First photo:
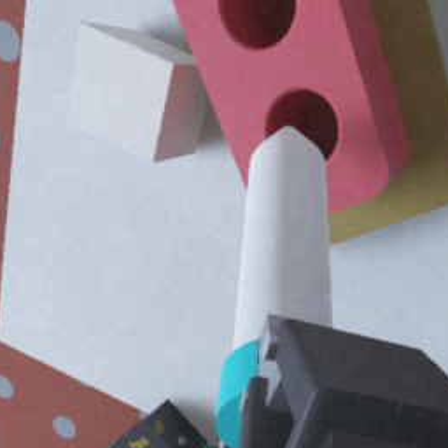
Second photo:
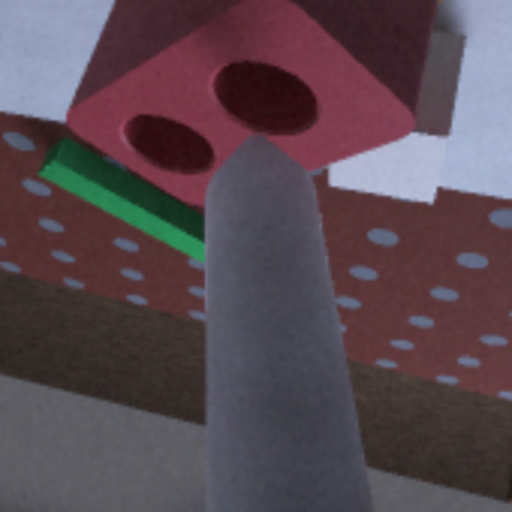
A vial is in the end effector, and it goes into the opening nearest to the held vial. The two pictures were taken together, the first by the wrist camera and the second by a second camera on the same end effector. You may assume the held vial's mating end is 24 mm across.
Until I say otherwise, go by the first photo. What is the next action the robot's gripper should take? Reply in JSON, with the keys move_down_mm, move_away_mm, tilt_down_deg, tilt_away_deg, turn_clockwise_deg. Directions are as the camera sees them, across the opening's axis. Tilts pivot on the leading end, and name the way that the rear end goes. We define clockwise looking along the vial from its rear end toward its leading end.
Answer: {"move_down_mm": -0.1, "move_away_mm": -1.5, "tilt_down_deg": -28, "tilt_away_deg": 9, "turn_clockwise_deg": 0}
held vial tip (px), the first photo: (288, 135)
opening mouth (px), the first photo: (302, 131)
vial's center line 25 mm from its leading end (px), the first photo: (287, 177)
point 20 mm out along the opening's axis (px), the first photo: (286, 135)
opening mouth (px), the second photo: (263, 100)
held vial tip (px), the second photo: (255, 144)
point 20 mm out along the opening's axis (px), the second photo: (243, 169)
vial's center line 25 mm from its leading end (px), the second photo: (261, 208)
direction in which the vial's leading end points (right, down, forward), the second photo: [-0.09, -0.67, 0.74]
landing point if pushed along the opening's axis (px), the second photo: (267, 104)
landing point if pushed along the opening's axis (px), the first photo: (298, 132)
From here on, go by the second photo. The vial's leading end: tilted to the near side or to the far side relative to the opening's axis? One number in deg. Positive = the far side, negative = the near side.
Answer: 27
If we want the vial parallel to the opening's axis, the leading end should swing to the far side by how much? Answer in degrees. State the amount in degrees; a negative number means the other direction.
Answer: -27
